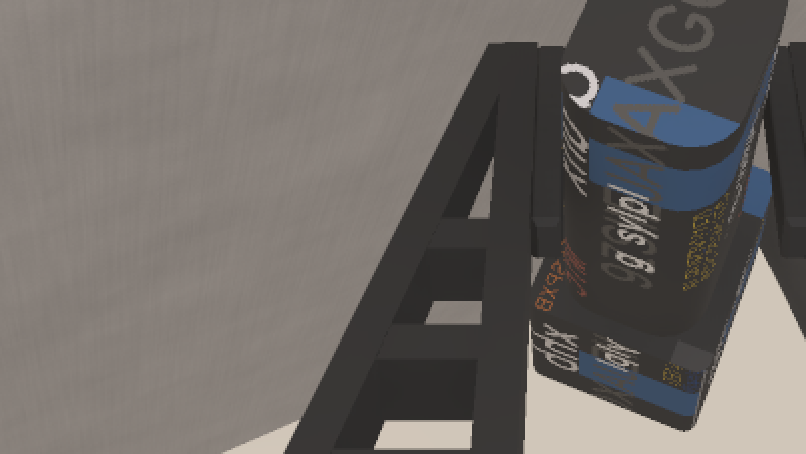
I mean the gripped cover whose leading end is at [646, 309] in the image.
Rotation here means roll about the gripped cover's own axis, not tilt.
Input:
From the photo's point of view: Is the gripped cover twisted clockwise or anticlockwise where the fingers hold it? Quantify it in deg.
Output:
22 degrees clockwise
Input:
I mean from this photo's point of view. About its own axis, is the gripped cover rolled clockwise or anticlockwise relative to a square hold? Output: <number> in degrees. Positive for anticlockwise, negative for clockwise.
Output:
-22
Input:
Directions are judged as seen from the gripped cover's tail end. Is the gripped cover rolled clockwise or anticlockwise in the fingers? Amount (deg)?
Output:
22 degrees clockwise
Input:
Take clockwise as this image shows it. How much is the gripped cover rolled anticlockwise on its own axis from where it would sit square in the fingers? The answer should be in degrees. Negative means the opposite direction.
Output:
-22
